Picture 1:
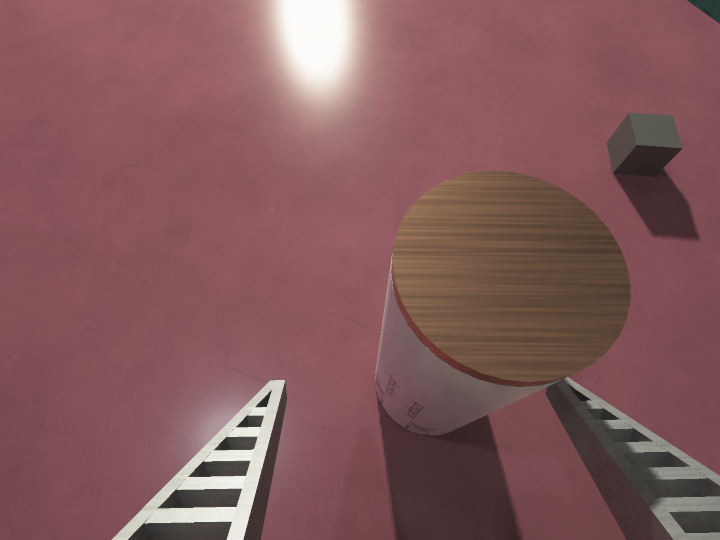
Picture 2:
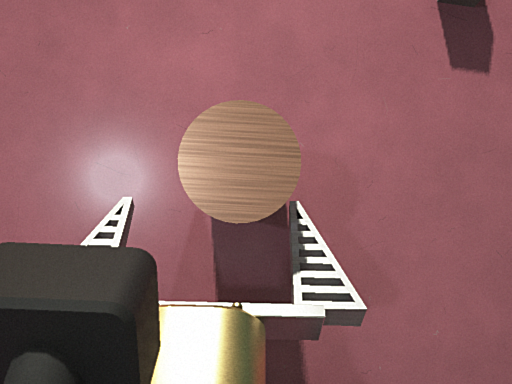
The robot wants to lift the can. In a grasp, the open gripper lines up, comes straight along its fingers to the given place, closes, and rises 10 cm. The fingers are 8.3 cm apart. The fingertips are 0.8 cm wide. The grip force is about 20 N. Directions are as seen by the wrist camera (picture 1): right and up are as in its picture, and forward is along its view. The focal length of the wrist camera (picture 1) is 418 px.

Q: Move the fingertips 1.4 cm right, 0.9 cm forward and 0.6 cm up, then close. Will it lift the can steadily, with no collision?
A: Yes

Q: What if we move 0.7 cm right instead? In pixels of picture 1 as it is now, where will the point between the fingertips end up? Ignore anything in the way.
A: (437, 387)

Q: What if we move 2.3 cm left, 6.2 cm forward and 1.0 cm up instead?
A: (350, 328)

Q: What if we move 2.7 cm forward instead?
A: (407, 367)

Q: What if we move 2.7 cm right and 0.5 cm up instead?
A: (503, 371)

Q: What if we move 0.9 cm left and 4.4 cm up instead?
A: (387, 248)

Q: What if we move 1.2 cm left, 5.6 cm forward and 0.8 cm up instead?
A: (372, 334)

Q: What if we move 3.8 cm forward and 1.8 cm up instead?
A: (404, 317)
